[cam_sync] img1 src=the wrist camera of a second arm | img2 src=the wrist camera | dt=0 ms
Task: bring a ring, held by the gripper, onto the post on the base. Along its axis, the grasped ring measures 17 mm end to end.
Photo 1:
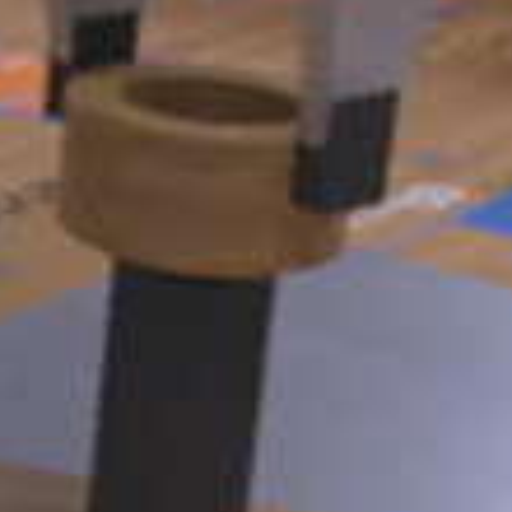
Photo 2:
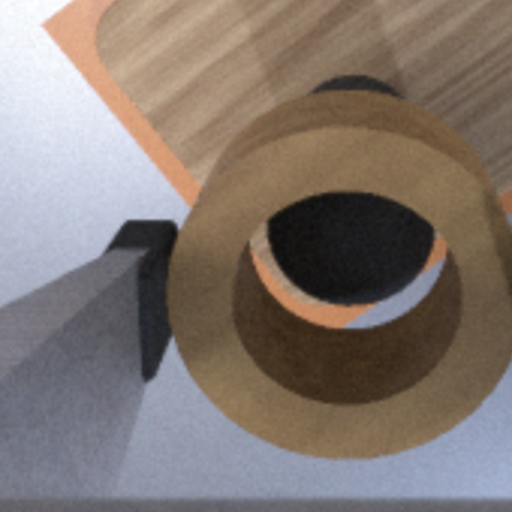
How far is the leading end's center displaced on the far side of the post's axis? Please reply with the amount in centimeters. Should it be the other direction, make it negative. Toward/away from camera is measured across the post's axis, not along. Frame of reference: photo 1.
-0.04

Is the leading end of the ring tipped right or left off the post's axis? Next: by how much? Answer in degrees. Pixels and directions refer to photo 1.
0°

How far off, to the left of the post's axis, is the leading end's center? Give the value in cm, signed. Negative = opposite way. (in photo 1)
0.00

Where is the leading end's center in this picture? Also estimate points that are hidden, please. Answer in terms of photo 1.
(199, 228)

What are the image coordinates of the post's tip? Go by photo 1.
(195, 257)

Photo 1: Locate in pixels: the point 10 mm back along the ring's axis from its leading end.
(207, 155)

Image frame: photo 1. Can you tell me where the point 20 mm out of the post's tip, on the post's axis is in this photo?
(212, 109)

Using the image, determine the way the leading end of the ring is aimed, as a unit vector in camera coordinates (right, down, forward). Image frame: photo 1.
[-0.06, 0.95, 0.31]

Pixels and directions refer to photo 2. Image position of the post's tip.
(351, 228)

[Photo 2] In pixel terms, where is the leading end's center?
(348, 238)

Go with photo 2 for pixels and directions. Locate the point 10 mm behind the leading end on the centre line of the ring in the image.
(347, 272)

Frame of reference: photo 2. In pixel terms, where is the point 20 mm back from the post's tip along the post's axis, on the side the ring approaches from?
(349, 297)

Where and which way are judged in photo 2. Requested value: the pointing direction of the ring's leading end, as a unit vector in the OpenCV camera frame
[0.00, -0.22, 0.97]

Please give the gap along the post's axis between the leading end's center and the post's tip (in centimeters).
0.40 cm

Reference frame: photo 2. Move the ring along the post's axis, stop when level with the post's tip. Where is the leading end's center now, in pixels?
(349, 226)

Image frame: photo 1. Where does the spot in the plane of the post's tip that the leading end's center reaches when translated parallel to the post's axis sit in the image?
(195, 258)

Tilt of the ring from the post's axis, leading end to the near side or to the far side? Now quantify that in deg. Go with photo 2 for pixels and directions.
0°
